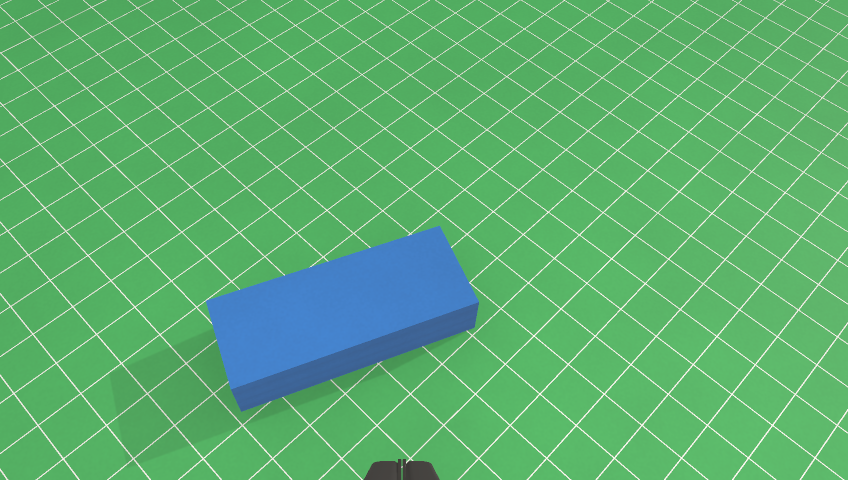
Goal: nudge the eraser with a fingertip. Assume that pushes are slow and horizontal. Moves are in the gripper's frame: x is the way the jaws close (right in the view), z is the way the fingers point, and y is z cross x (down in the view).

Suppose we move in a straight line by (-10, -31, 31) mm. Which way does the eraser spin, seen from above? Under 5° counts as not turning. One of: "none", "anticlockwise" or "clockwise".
anticlockwise
